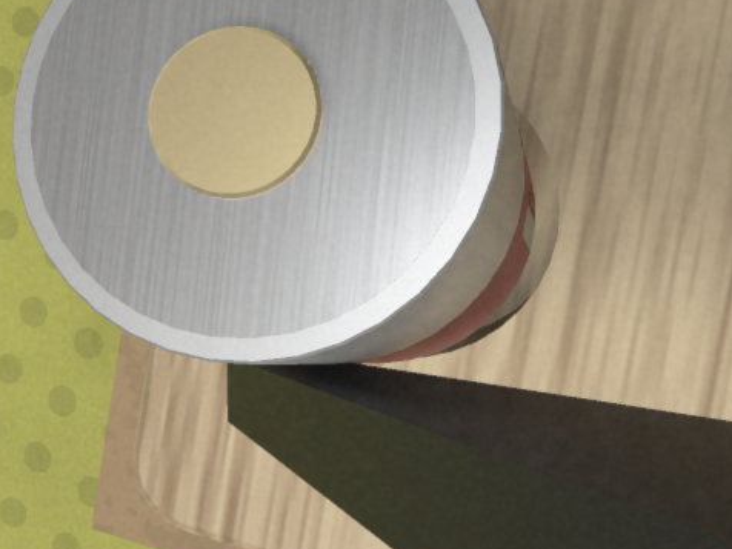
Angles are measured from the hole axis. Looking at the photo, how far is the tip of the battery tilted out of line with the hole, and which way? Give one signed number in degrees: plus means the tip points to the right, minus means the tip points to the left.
-2°
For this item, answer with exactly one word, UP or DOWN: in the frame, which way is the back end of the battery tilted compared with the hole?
UP
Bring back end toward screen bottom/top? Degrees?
Toward screen bottom, 8°
